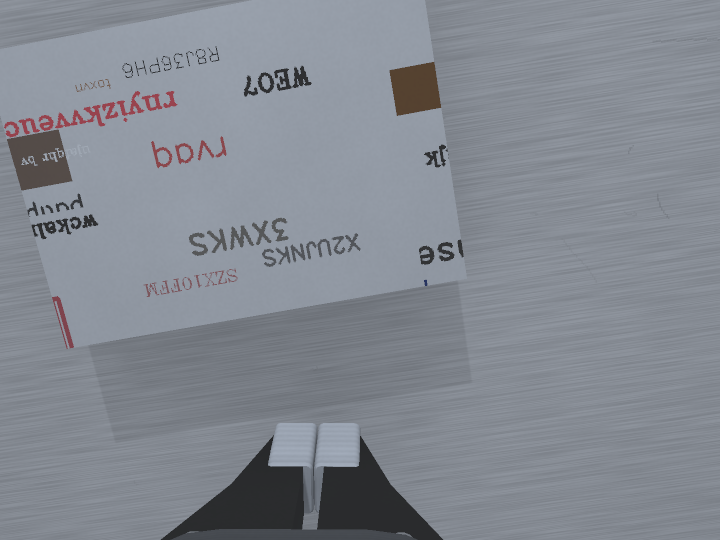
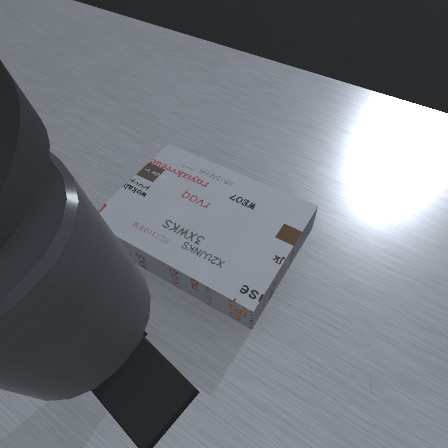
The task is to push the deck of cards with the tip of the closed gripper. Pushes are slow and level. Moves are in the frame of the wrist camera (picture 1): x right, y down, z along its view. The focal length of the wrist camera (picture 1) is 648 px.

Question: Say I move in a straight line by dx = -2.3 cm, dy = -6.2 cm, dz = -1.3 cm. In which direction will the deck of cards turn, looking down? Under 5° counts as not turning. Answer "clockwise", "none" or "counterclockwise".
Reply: clockwise

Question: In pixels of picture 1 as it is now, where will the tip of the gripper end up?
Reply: [212, 188]

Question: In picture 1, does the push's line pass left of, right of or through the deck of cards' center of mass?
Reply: Left of it
